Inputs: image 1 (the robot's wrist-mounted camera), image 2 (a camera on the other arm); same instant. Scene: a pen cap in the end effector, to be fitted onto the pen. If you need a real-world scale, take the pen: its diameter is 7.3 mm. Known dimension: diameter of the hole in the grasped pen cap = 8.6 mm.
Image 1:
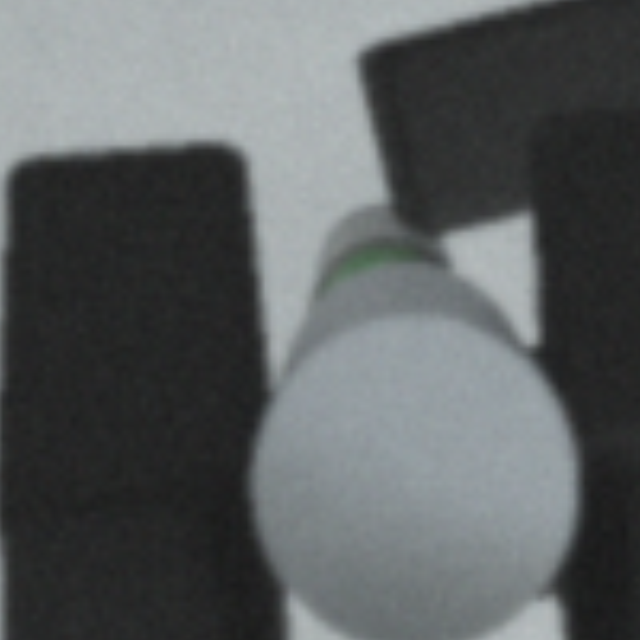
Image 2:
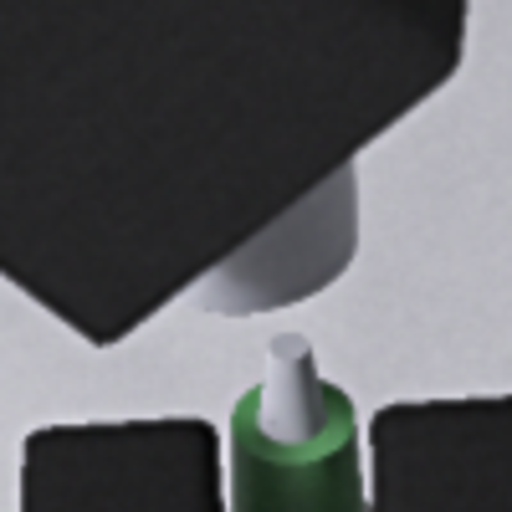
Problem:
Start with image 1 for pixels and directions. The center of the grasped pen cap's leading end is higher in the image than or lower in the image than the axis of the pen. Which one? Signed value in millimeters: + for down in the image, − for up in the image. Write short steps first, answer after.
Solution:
Leading end at (406, 389), pen at (388, 338)
Gap along the axis ≈ 7.3 mm
Pushed straight on, it lands at (404, 376)
Its miss has a component of 38.2 px down in the image
Scale that way ≈ 21.59 px/mm
Offset = 38.2 / 21.59 = 1.8 mm
Final answer: 1.8
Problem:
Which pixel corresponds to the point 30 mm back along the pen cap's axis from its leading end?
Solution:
(412, 457)
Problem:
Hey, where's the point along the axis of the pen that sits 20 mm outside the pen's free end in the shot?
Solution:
(390, 371)
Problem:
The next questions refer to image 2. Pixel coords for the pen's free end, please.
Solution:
(289, 346)
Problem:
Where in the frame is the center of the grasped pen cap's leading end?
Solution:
(245, 241)
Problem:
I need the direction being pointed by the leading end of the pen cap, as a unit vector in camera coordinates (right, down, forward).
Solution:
[0.03, 0.87, 0.49]
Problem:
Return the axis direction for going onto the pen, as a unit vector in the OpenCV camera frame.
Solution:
[0.03, 0.87, 0.49]
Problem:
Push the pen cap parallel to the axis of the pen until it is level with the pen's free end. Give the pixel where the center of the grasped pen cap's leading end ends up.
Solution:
(252, 353)
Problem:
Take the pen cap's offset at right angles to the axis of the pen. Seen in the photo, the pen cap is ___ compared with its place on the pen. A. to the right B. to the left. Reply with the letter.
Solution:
B
